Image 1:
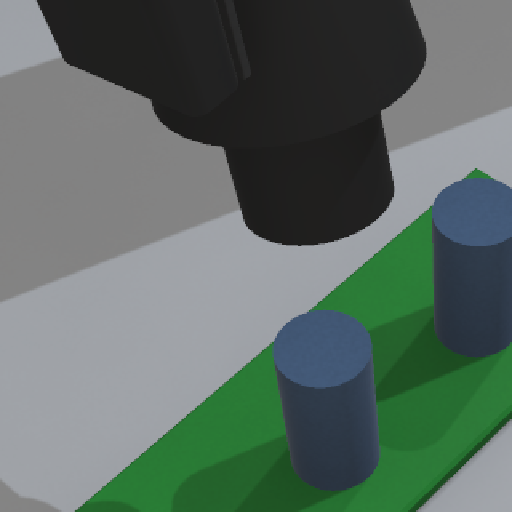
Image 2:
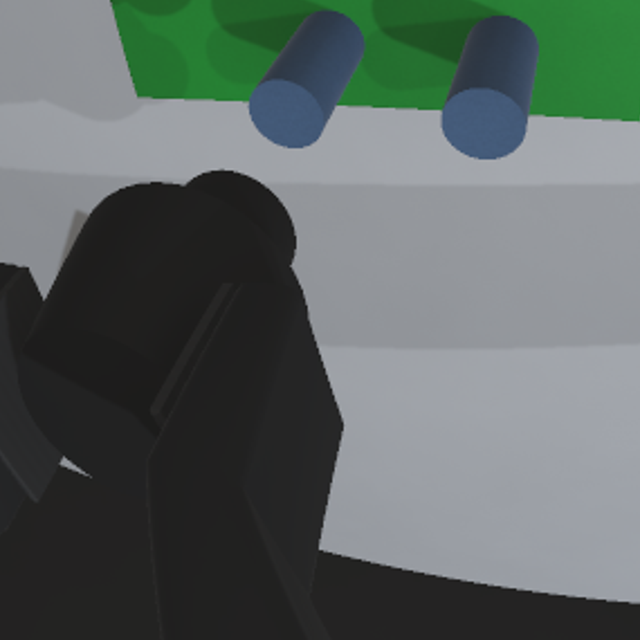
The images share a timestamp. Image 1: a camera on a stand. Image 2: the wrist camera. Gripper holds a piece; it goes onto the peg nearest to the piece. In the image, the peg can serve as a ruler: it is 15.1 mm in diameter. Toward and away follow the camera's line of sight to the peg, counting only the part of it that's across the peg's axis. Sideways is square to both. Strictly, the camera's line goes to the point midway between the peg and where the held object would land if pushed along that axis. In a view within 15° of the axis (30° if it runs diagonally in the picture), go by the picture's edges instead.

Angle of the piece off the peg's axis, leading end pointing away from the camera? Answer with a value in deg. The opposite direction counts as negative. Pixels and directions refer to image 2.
13

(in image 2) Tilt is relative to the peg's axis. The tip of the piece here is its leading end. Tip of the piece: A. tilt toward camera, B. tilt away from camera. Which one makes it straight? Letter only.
A
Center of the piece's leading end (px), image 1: (318, 201)
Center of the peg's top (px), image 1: (322, 348)
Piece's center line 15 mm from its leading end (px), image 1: (294, 99)
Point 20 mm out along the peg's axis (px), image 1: (310, 257)
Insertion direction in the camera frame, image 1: [0.00, 0.50, 0.86]
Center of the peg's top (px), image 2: (285, 115)
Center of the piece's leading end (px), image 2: (234, 230)
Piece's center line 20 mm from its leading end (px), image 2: (184, 305)
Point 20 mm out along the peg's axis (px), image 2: (245, 184)
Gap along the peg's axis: 0.0300 m
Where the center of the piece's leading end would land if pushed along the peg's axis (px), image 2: (295, 119)
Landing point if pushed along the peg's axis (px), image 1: (334, 344)

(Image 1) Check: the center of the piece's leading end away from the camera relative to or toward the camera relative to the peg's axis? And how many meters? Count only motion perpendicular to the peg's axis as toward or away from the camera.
0.0005 m away
